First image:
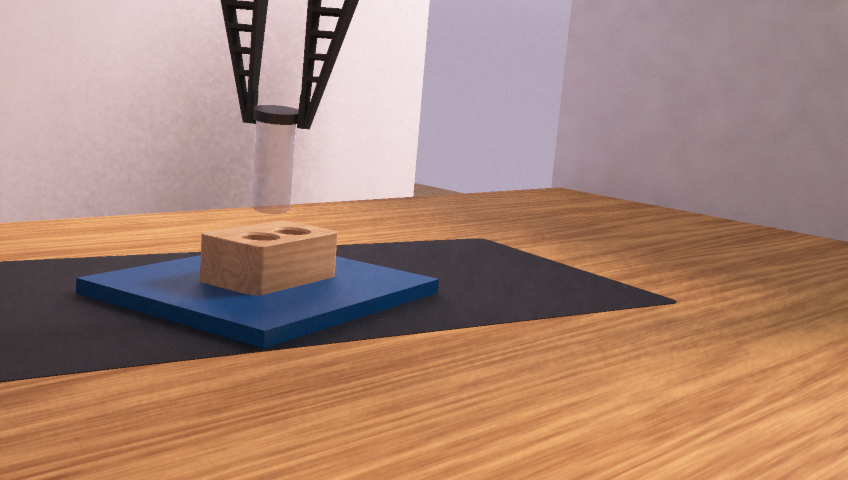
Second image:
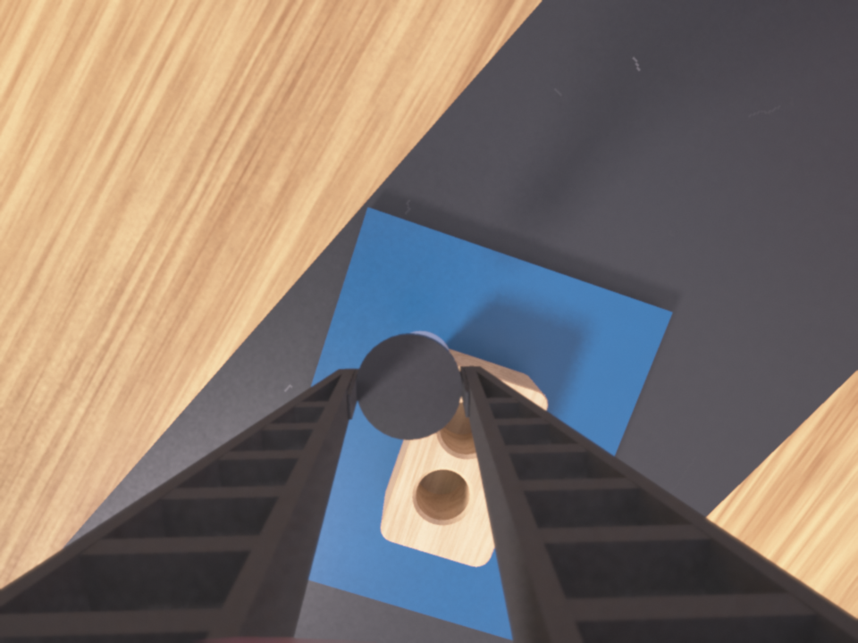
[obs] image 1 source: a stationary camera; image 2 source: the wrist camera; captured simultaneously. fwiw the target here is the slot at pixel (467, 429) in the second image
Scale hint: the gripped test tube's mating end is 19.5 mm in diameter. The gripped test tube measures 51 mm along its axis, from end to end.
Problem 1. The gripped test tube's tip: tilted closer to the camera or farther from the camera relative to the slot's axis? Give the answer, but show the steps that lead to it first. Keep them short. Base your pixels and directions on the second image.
Tip at [420, 361]
50 mm back along its center line: [409, 386]
If it were straight, that would be at [421, 410]
The difference has a component of 24.9 px closer to the camera
At about 4.37 px/mm, that's 24.9 / 4.37 = 5.7 mm
Its back end leans asin(5.7 / 50) = 7° that way, so its tip points farther from the camera
Final answer: farther
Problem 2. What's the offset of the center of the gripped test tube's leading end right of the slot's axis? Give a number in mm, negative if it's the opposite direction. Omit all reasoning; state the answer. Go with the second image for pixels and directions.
-11.5
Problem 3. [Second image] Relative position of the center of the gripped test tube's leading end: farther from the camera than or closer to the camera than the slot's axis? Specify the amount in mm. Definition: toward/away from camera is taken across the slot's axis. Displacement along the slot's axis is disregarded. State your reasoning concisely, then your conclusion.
The second image: tip at [420, 361], slot at [467, 429]
The first image: tip at [270, 208], slot at [259, 236]
Let g be the gap along the axis, d the offset away from the second image's camera, and s the offset to the right in the second image
s ≈ -11.5 mm
In the second image it looks -23.9 mm out along the axis: 0.35 g + 0.93 d + 0.08 s = -23.9
In the first image it looks 14.2 mm out along the axis: 0.98 g + 0.19 d + 0.04 s = 14.2
Solving: g = 21.3 mm, d = -32.7 mm
Final answer: 32.7 mm closer
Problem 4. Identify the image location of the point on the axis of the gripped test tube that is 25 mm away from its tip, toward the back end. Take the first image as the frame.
[273, 161]
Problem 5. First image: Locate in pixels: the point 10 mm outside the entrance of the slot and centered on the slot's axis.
[260, 218]
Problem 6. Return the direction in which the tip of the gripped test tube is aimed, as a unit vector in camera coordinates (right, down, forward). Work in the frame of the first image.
[-0.11, 0.95, 0.30]
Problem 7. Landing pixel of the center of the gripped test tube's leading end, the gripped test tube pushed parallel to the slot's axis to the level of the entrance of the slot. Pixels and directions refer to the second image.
[420, 348]
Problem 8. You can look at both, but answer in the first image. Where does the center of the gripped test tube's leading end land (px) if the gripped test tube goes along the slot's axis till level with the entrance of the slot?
[268, 249]
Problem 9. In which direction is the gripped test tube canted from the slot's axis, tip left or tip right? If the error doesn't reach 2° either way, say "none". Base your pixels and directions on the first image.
none
